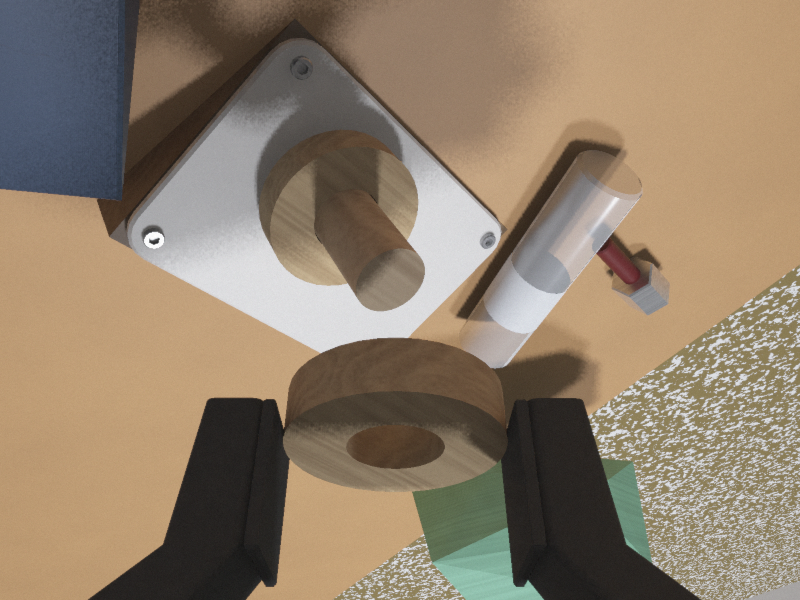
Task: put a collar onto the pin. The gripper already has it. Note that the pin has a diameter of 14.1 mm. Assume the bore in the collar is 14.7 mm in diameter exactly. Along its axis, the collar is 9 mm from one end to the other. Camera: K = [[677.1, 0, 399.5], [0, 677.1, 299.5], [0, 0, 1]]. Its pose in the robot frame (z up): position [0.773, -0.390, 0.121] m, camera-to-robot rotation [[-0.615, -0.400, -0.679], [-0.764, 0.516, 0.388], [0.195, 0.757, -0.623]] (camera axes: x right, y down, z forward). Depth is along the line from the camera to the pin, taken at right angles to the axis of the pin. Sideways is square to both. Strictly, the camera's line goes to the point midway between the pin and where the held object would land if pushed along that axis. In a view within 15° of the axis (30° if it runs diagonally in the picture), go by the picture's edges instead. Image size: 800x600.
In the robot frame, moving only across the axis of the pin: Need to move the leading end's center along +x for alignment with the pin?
no
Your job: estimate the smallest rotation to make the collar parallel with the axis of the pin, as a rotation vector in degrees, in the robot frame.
[26, -6, -2]
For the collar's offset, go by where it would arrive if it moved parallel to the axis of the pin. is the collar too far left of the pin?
yes
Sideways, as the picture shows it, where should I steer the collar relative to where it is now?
Further right
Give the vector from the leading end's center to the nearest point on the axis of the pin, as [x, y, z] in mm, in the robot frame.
[-5.9, -8.5, -2.6]
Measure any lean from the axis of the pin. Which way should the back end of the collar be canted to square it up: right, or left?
It should be canted right.
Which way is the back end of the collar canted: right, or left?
It's canted left.
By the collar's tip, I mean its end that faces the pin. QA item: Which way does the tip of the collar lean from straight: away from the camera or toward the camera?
The tip leans 2° toward the camera.
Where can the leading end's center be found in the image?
(395,397)
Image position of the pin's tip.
(391,280)
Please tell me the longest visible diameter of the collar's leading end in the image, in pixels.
212 px
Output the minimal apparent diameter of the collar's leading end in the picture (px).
108 px
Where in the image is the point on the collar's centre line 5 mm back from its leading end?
(395,425)
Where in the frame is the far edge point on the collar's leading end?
(431,441)
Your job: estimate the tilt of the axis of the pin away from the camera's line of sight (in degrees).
43°
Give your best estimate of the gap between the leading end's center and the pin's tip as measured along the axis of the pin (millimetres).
25.5 mm
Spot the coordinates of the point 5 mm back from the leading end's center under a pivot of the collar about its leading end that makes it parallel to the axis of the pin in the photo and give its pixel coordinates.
(409,419)
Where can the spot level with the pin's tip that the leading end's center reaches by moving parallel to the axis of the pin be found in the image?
(338,302)
